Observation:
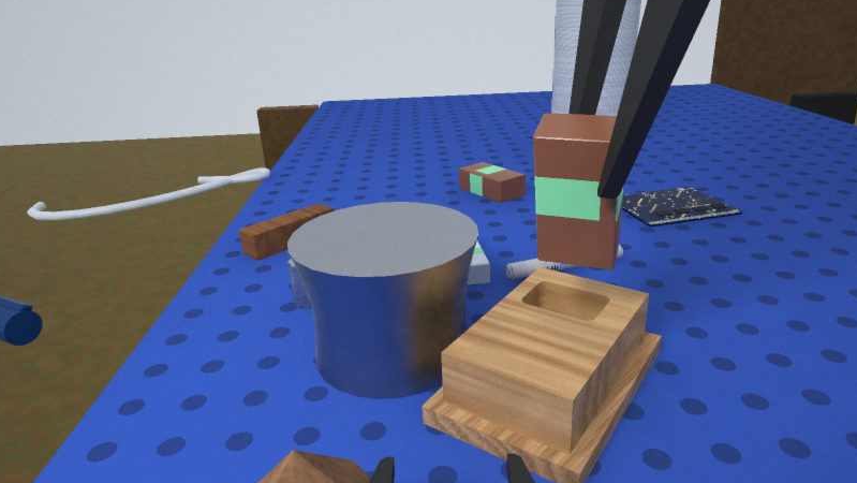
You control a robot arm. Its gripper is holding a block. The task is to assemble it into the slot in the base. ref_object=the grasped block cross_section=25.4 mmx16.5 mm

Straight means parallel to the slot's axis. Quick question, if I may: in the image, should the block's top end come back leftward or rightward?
It should come back 2° rightward.
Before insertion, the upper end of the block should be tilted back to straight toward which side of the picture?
Right
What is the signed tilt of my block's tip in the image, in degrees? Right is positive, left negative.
2°
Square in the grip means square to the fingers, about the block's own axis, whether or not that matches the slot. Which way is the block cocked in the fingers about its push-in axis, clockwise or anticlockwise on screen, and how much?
clockwise, 32°
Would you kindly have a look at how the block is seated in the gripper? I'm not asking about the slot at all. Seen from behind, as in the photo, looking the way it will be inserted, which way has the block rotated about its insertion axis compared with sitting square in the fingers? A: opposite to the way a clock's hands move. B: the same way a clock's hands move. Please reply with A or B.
B
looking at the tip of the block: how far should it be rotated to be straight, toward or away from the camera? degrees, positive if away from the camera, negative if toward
-14°
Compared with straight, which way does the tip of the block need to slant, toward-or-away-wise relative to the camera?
Toward the camera
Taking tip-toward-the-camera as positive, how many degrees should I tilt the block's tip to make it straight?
14 degrees
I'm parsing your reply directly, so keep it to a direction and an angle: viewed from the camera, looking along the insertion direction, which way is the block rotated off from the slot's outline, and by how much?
counterclockwise 13°
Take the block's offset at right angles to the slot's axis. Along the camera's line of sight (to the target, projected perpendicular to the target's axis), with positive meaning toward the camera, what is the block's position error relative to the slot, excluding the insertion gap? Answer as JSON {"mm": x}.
{"mm": 19}
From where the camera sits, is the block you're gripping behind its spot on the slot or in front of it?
In front
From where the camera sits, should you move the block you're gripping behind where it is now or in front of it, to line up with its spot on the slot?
Behind
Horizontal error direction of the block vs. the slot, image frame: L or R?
R
